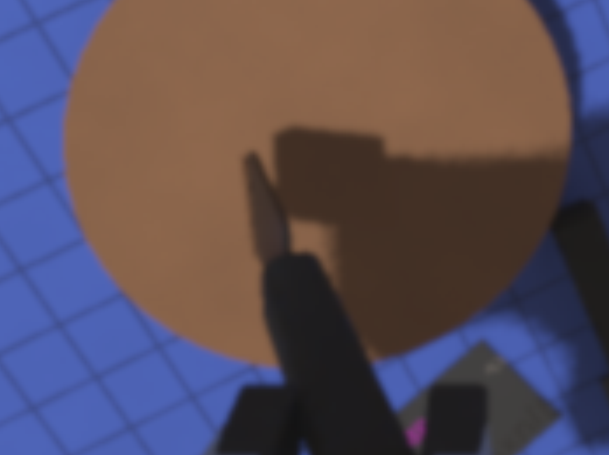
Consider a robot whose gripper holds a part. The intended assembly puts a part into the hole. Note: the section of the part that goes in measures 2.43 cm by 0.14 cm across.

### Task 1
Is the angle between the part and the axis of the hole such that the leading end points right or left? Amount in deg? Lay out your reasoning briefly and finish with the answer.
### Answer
Leading end at (251, 190)
50 mm back along its center line: (295, 299)
If it were straight, that would be at (228, 311)
The difference has a component of 64.4 px right
At about 5.92 px/mm, that's 64.4 / 5.92 = 10.9 mm
Its rear end leans asin(10.9 / 50) = 13° that way, so its leading end points left
=> 13° left
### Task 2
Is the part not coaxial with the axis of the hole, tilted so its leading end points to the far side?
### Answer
yes
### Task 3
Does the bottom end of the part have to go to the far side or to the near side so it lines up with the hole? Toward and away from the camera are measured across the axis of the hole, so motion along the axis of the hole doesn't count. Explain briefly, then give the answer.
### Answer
Leading end at (251, 190), hole at (256, 207)
Gap along the axis ≈ 13.7 mm
Pushed straight in, it lands at (256, 166)
Its miss has a component of 40.8 px to the near side
Scale that way ≈ 3.91 px/mm
Offset = 40.8 / 3.91 = 10.4 mm
=> far side
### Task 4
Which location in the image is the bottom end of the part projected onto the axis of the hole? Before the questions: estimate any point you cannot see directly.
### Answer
(251, 234)
